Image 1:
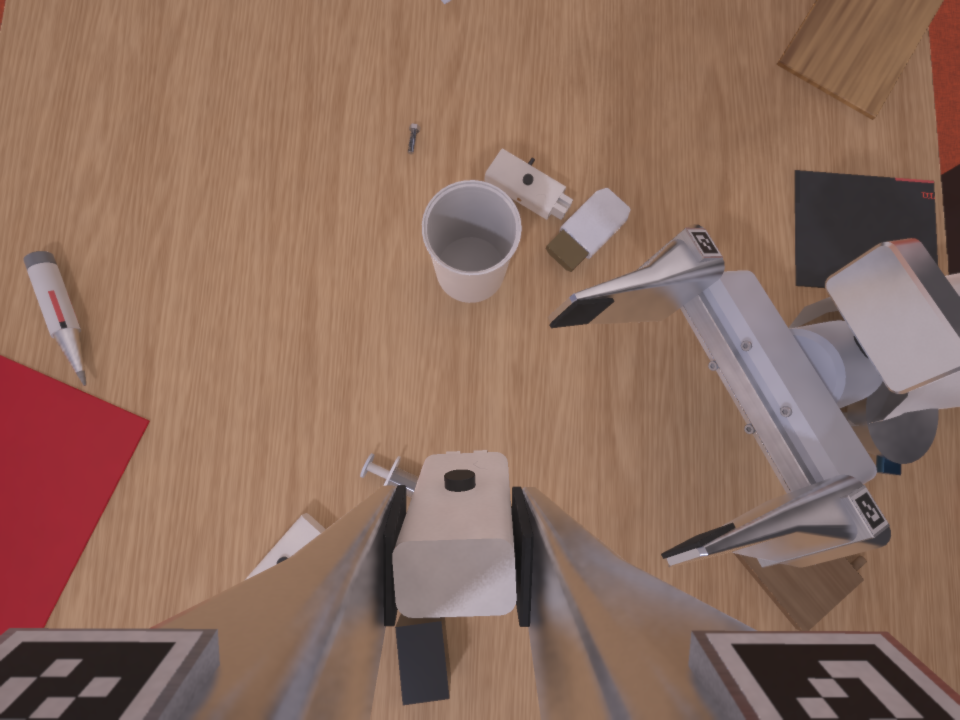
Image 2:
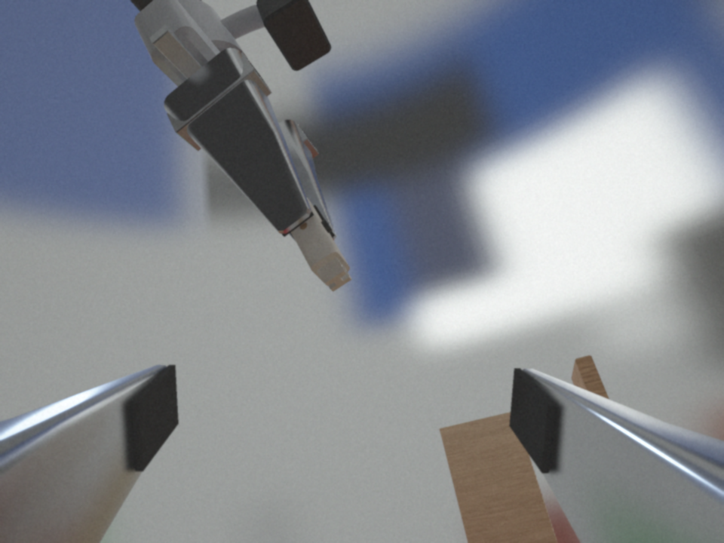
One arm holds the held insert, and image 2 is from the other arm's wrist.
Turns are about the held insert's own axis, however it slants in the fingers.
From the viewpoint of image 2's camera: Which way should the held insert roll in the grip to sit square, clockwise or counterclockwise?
counterclockwise
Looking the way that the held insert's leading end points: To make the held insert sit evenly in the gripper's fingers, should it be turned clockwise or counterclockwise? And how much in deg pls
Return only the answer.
4 degrees clockwise
